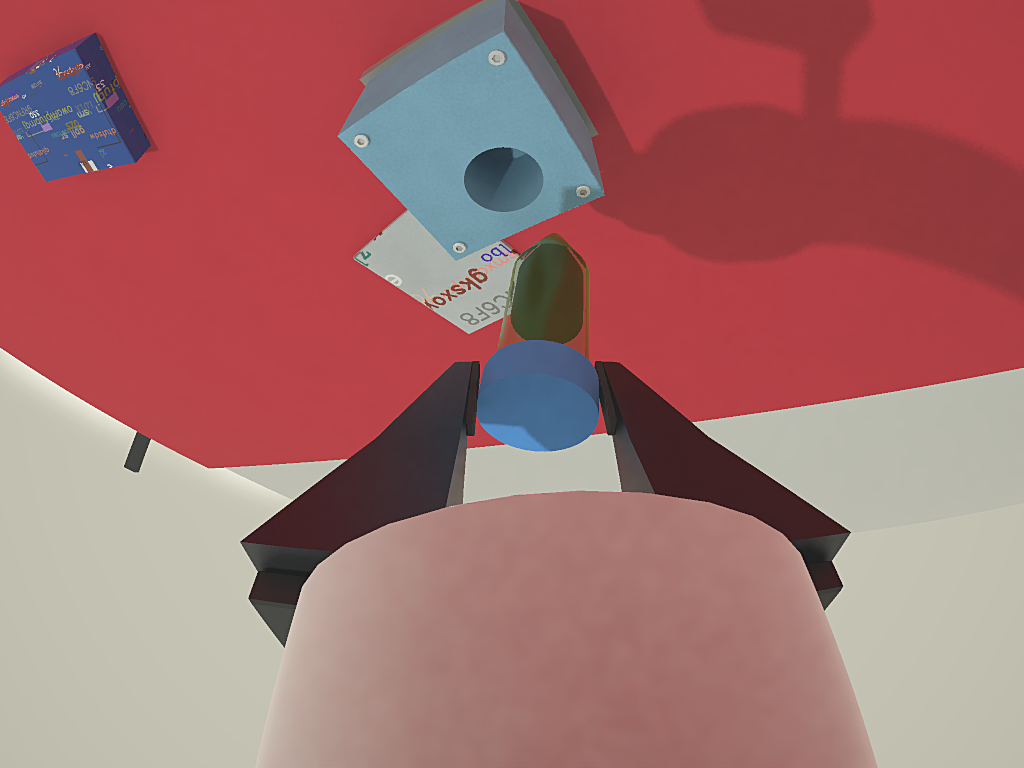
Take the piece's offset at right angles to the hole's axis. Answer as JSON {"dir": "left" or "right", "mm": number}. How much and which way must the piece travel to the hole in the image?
{"dir": "left", "mm": 15.6}
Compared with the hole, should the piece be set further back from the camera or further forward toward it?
Further forward
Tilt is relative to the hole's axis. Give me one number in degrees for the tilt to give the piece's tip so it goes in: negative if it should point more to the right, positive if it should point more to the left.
+6°
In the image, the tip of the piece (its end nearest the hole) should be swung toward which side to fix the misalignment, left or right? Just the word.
left
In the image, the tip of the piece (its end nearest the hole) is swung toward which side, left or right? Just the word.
right
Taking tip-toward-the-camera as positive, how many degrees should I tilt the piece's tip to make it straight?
9 degrees
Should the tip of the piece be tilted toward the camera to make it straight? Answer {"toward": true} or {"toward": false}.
{"toward": true}
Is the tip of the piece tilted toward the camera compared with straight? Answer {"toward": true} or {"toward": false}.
{"toward": false}
